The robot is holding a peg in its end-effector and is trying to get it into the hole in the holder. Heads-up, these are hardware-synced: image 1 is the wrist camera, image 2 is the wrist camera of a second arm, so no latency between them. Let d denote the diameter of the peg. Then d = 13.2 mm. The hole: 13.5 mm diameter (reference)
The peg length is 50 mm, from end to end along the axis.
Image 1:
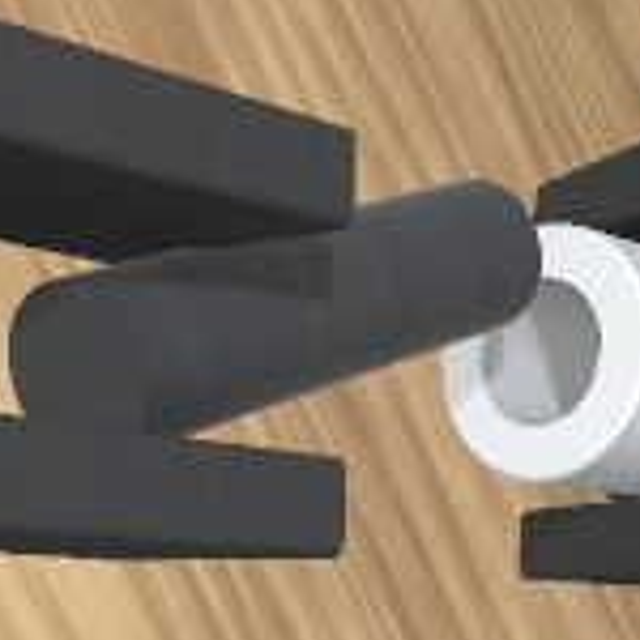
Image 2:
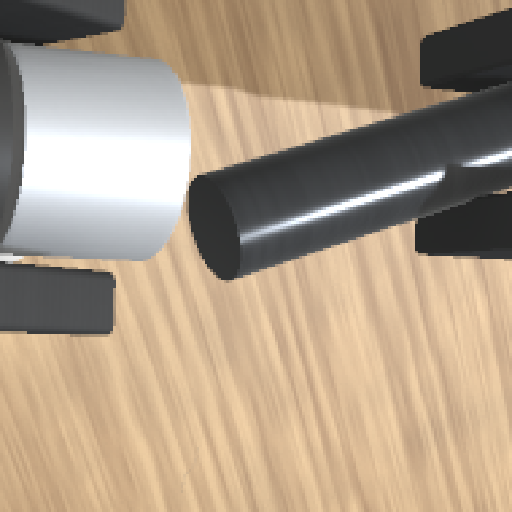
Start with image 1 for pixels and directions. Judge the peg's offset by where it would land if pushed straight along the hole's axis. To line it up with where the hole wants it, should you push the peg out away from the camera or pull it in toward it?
Pull in

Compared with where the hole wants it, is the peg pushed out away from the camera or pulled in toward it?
Pushed out

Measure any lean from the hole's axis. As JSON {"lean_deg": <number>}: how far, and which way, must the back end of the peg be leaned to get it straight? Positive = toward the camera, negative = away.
{"lean_deg": -9}

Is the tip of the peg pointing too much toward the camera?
No
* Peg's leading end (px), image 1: x=477, y=255
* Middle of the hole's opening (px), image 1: x=539, y=352
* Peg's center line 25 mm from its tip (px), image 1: x=300, y=307
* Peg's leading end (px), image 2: x=213, y=228
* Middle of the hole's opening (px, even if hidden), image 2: x=147, y=161
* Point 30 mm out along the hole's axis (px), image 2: x=365, y=178
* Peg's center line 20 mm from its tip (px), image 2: x=354, y=184
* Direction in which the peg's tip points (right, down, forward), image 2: [-0.90, 0.31, -0.31]
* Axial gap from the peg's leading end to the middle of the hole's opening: 9 mm
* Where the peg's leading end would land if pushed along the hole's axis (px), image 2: x=145, y=224
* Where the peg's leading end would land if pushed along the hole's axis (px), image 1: x=538, y=271

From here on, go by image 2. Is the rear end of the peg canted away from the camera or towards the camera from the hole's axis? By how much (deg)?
1° towards
